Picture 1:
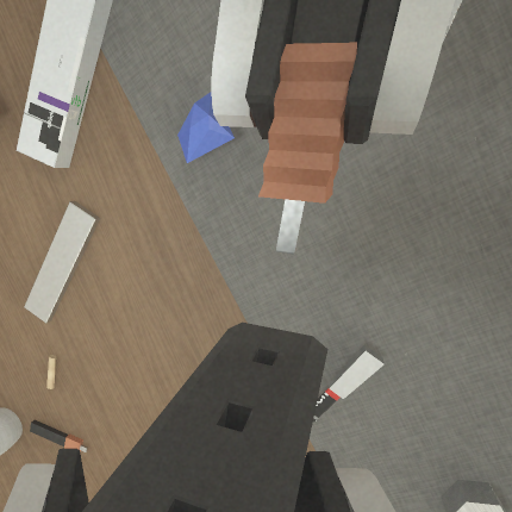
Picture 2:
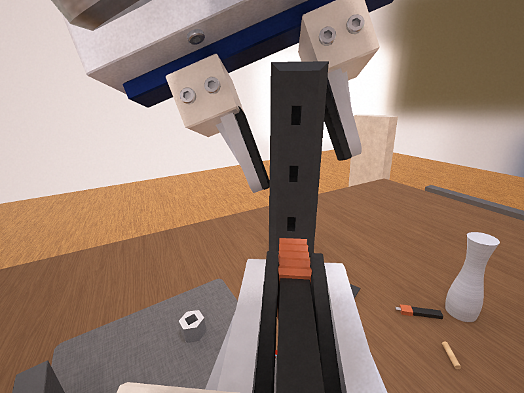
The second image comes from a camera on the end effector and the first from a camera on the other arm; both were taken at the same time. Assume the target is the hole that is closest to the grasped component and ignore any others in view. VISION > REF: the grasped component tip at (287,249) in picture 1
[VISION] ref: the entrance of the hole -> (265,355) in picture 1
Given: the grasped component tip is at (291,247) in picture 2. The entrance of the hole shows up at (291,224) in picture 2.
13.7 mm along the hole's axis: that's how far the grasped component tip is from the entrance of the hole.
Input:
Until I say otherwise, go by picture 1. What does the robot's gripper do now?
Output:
It's lined up and straight, so guide it straight in.
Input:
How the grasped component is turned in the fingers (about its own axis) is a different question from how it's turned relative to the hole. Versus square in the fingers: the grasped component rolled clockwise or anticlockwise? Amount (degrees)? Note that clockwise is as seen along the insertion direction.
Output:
0.0°
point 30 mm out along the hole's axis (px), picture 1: (316,90)
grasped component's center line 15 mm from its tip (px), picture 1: (315,104)
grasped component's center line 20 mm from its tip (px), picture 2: (293,301)
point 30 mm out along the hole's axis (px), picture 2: (294,288)
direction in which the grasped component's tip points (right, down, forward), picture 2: [0.09, -0.34, 0.94]
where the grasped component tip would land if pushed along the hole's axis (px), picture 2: (290,224)
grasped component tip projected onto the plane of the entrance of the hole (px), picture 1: (267,355)
